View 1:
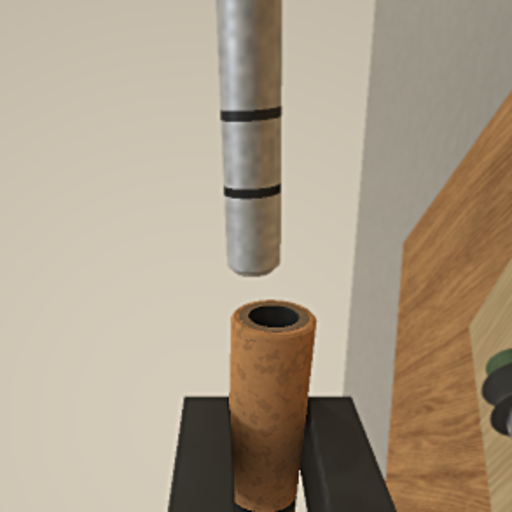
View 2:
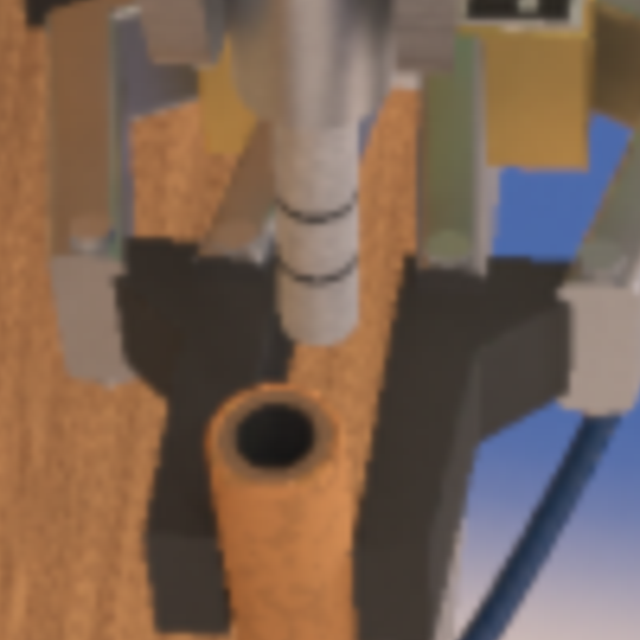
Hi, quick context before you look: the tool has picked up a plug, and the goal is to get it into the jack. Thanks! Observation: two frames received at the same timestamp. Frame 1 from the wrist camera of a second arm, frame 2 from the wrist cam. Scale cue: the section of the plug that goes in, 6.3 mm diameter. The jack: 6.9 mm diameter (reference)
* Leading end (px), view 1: [253, 270]
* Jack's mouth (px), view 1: [273, 316]
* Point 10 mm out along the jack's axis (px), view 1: [278, 243]
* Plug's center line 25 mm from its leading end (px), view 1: [249, 21]
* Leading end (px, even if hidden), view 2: [319, 321]
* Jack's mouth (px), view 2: [275, 436]
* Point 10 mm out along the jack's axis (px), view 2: [265, 359]
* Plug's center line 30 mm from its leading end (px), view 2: [313, 68]
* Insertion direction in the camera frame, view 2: [0.04, 0.75, 0.66]
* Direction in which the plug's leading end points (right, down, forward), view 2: [-0.01, 0.71, 0.70]
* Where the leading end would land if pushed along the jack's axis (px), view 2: [325, 387]
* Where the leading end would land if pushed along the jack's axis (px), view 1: [251, 334]

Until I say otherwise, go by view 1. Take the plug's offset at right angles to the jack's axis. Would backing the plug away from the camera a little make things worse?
No

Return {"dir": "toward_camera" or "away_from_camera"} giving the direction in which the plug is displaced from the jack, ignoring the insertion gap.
{"dir": "toward_camera"}

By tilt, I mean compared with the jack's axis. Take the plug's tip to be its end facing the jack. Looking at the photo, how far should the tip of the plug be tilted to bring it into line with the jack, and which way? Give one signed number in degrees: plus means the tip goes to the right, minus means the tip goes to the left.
-3.6°

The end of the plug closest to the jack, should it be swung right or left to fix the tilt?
It should be swung left.

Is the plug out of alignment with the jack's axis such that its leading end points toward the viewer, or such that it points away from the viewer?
Toward

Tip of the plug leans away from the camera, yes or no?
No
